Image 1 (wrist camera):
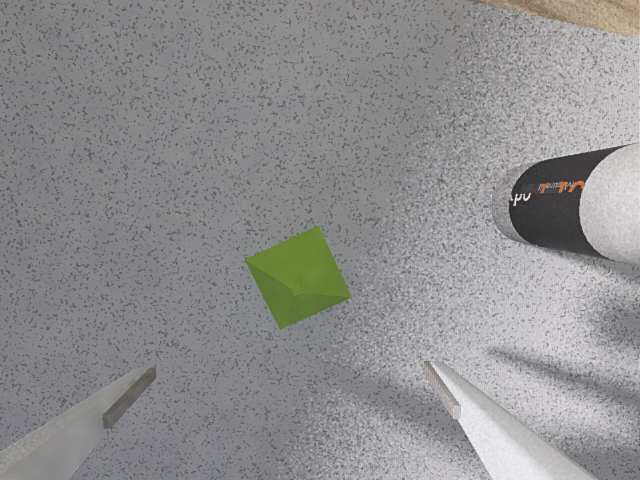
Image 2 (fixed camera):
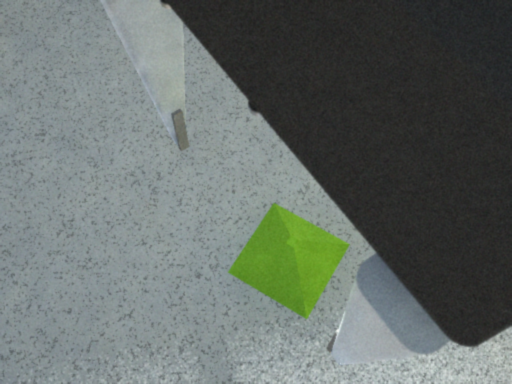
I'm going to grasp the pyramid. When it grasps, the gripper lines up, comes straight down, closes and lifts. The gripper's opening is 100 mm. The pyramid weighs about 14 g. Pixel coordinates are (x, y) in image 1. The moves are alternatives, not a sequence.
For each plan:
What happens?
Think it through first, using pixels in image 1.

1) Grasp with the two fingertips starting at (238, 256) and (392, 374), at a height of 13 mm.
Way in: clear.
The fingers overlap it by 7 mm from their tips.
They meet a corner or a slope.
That's too steep for friction to hold.
Answer: It slips out of the fingers as they lift.

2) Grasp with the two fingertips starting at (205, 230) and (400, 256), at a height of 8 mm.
Way in: clear.
The fingers overlap it by 1 mm from their tips.
They meet a corner or a slope.
That's too steep for friction to hold.
Answer: It slips out of the fingers as they lift.
